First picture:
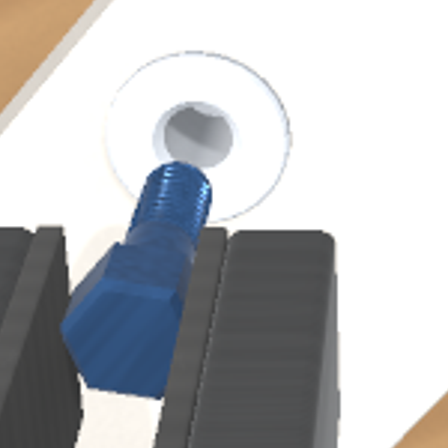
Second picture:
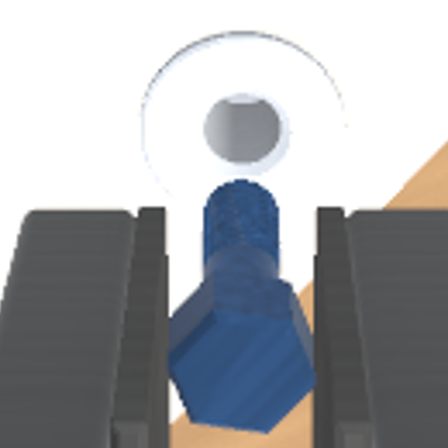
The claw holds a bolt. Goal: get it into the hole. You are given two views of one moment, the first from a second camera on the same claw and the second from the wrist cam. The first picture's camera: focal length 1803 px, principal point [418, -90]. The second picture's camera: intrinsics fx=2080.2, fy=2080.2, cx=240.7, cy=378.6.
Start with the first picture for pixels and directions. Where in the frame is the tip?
[178, 191]
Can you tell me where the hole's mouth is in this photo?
[196, 142]
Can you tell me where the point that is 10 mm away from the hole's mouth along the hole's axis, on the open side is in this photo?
[181, 192]
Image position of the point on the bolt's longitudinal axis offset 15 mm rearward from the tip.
[150, 280]
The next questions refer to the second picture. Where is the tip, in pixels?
[241, 211]
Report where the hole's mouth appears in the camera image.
[242, 133]
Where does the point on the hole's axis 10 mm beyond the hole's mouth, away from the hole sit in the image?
[242, 189]
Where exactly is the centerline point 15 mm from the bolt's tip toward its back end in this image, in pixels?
[241, 309]
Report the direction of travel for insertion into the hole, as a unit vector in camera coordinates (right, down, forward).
[0.00, -0.53, 0.85]
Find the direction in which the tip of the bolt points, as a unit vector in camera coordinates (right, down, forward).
[0.00, -0.53, 0.85]
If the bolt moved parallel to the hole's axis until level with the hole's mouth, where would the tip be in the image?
[241, 145]
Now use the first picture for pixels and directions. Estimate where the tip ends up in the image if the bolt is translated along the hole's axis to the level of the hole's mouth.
[197, 132]
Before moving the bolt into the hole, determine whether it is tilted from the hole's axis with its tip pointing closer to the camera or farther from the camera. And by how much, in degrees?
0°
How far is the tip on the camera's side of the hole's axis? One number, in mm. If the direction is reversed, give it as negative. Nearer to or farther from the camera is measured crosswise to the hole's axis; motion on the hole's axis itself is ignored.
1.0
